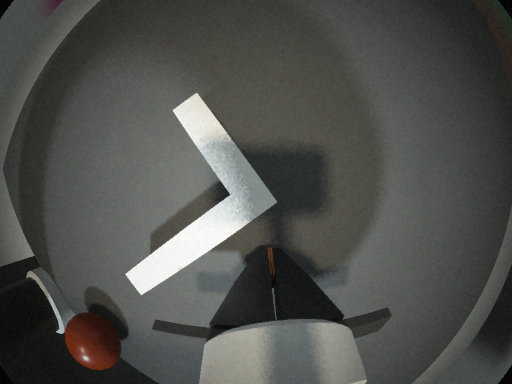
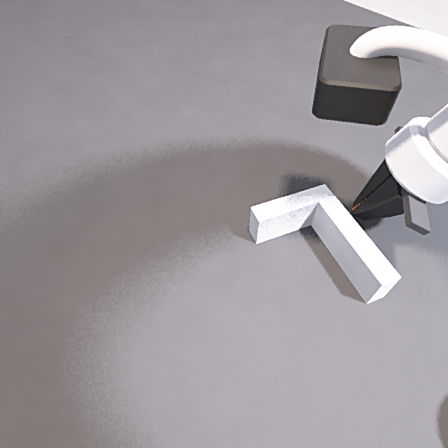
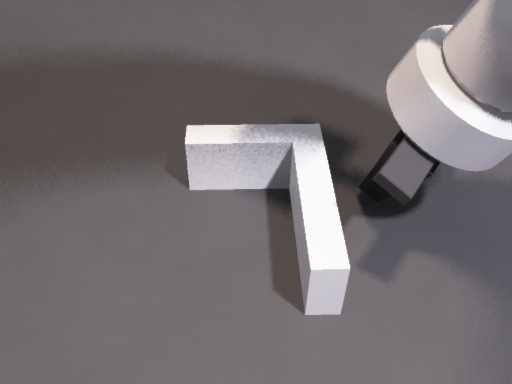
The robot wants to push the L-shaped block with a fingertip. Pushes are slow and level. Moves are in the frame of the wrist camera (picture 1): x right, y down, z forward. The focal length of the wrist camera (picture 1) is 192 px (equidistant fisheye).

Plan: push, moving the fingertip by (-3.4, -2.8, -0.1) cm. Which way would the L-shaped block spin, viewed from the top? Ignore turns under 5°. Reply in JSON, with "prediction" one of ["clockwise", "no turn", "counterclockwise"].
{"prediction": "no turn"}

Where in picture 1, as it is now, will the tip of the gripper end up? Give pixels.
(214, 211)

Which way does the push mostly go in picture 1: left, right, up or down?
left

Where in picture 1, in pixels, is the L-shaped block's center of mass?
(203, 206)
